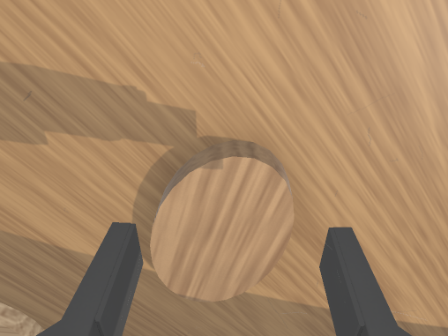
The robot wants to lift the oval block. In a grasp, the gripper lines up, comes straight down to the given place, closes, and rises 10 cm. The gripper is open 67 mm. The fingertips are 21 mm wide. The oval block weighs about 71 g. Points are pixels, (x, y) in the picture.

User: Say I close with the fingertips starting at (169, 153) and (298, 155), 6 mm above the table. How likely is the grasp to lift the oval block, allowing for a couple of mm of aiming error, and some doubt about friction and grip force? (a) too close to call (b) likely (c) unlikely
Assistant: a
